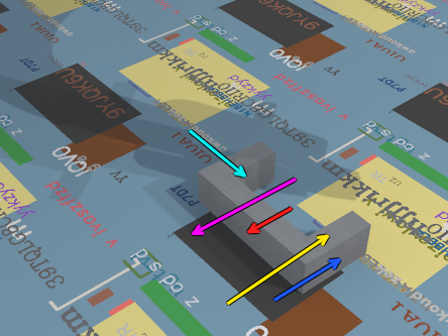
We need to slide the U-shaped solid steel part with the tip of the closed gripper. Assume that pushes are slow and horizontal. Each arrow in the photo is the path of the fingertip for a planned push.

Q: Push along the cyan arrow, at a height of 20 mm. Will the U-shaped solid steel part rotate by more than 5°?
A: No
